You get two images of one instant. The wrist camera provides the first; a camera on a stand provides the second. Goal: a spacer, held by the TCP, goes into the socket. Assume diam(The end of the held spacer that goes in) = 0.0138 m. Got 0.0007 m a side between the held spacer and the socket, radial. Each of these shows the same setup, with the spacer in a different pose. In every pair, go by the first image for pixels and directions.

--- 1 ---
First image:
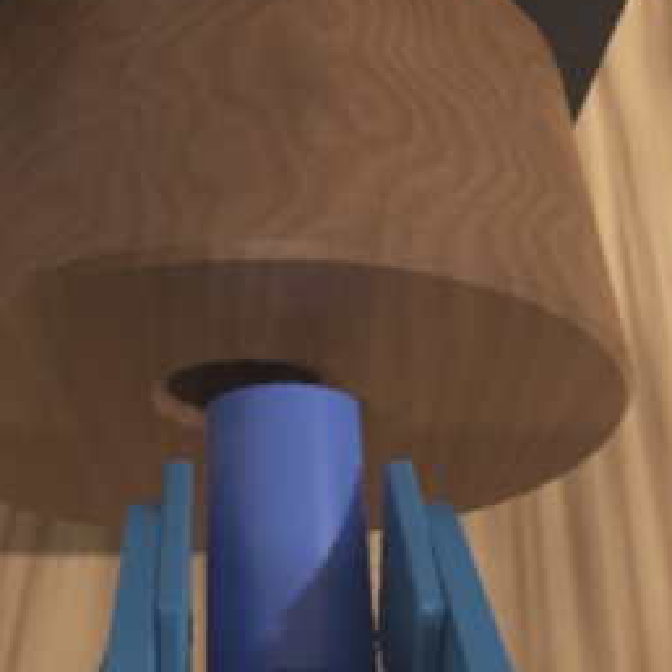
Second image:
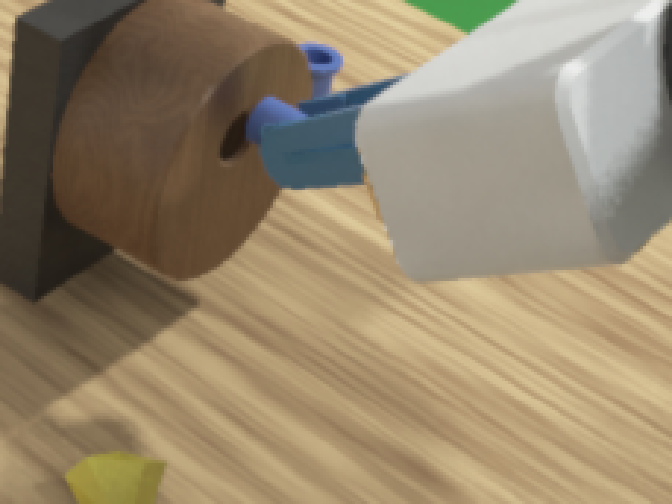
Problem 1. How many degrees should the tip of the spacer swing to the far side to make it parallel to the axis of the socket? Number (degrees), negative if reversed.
3

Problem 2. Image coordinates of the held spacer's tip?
(281, 410)

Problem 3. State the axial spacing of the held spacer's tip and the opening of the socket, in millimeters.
4

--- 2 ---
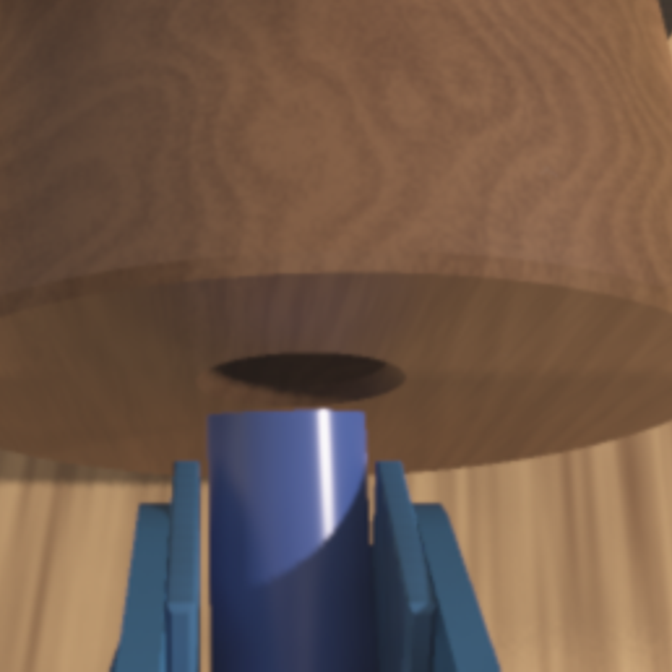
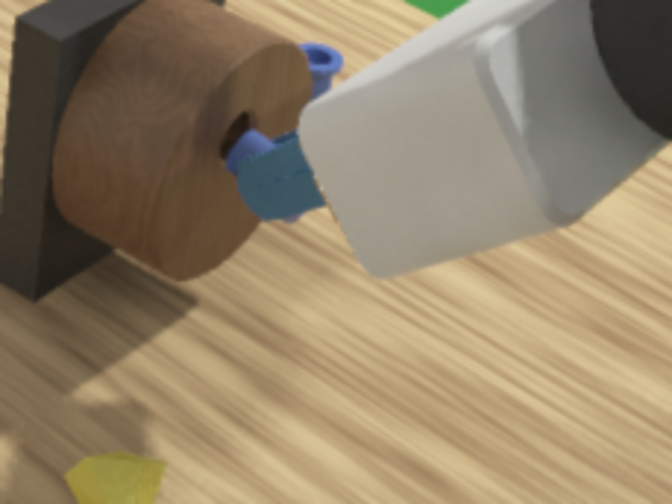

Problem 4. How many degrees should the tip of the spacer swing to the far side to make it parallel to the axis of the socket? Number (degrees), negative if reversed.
10

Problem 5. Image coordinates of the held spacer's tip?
(285, 414)

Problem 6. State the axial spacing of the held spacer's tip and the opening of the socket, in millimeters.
2

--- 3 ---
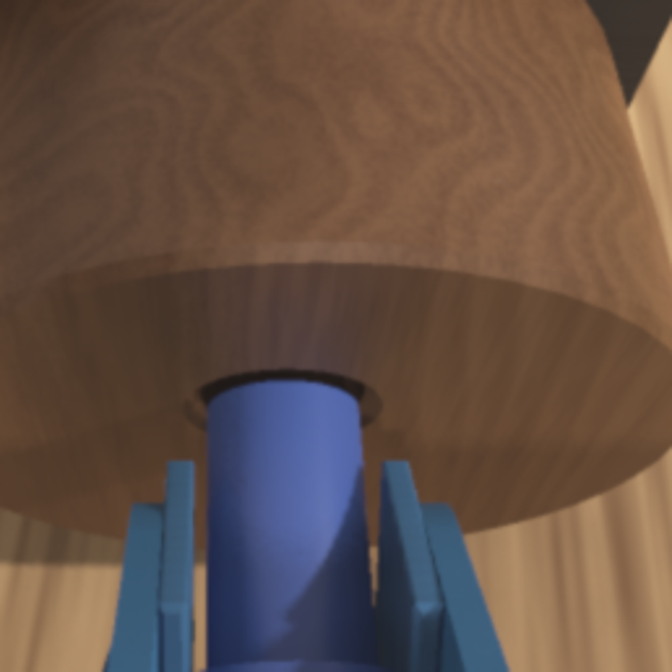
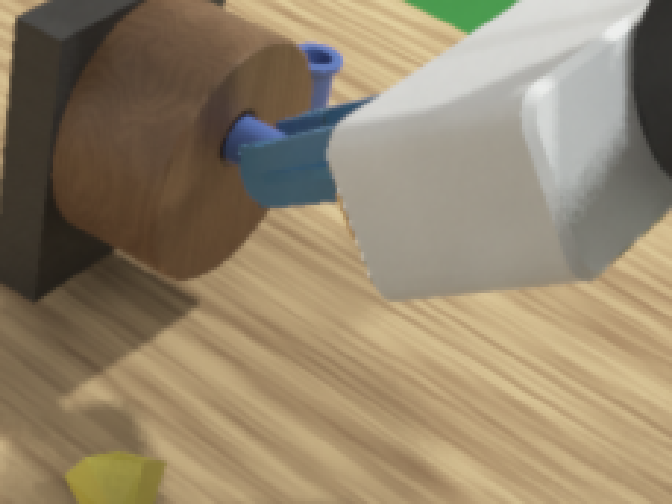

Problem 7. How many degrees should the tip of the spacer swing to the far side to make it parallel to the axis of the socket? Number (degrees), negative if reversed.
0

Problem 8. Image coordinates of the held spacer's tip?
(282, 411)

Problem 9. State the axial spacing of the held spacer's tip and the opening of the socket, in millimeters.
0
